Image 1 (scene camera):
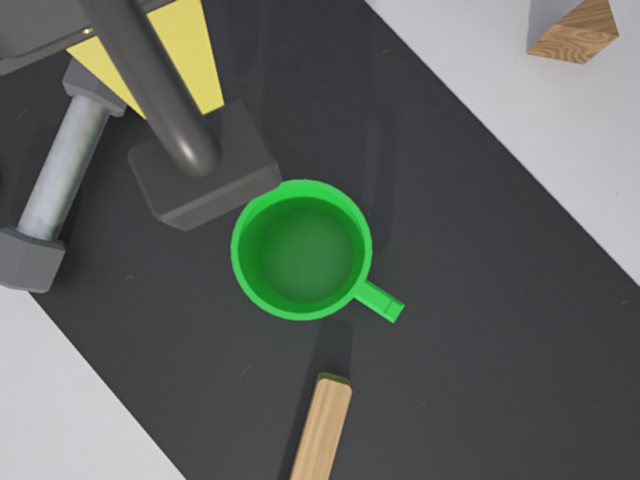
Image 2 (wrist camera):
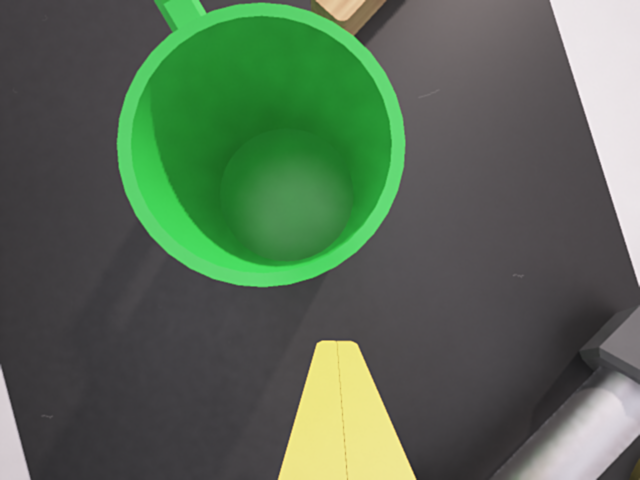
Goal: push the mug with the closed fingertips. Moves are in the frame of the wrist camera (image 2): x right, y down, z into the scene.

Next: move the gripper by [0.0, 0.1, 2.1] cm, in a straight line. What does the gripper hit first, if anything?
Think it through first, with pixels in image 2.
Path of the gripper's tip: [336, 344] to [332, 330]
Height above the table: 4.1 cm to 2.0 cm
Nothing is in the way.
Answer: Nothing

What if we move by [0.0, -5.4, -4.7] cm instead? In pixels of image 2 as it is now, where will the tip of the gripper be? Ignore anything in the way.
[347, 186]

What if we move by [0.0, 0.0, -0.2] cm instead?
[336, 345]
